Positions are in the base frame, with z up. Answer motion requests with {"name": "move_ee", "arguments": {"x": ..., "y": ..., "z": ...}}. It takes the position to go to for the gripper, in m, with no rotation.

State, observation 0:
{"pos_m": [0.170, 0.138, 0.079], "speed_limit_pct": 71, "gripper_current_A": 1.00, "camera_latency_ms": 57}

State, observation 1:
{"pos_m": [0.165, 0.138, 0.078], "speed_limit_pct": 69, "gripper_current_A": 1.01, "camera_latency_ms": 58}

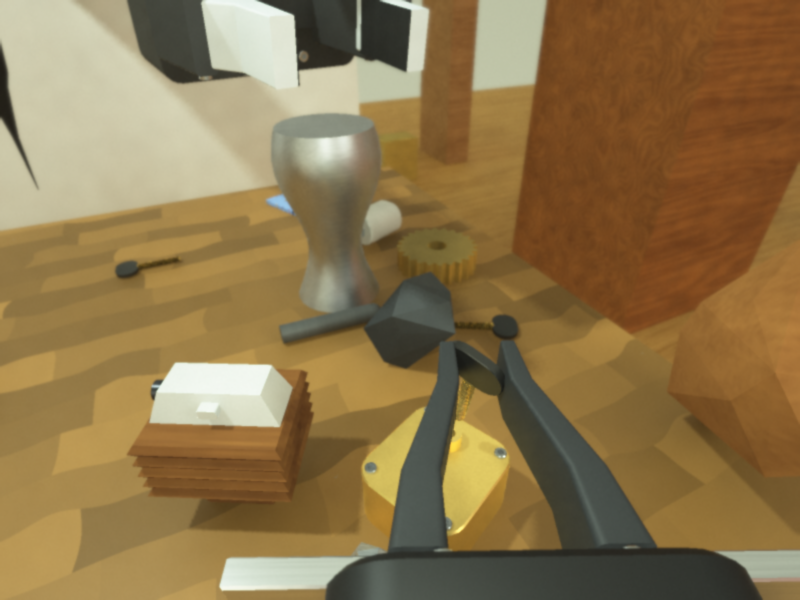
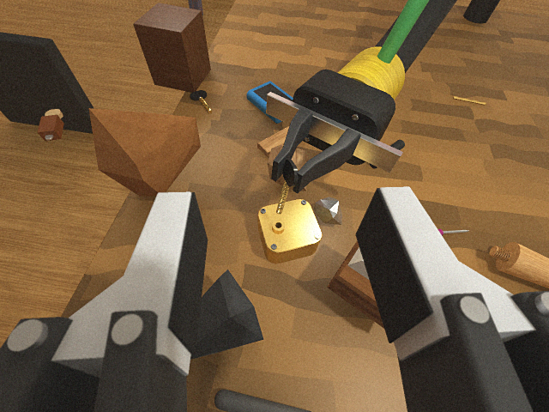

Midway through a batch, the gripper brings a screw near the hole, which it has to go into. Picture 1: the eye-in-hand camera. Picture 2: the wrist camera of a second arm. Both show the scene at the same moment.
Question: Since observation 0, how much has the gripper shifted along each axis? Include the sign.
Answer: [-0.005, 0.000, -0.001]
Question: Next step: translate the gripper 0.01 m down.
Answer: {"name": "move_ee", "arguments": {"x": 0.165, "y": 0.138, "z": 0.068}}
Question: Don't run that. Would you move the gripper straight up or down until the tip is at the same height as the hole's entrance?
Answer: {"name": "move_ee", "arguments": {"x": 0.165, "y": 0.138, "z": 0.065}}
